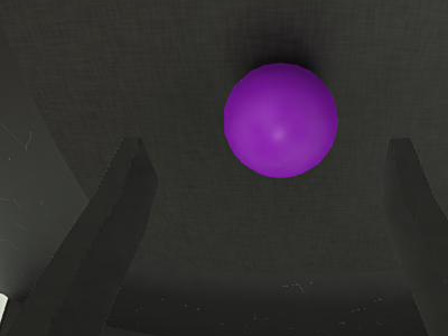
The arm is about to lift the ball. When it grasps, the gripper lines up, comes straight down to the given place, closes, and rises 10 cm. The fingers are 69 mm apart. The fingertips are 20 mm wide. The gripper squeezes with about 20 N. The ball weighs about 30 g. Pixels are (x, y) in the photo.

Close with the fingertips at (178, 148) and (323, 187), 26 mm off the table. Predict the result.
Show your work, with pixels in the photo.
Way in: clear.
The fingers overlap it by 8 mm from their tips.
They meet a corner or a slope.
That's too steep for friction to hold.
Answer: It slips out as the fingers close.
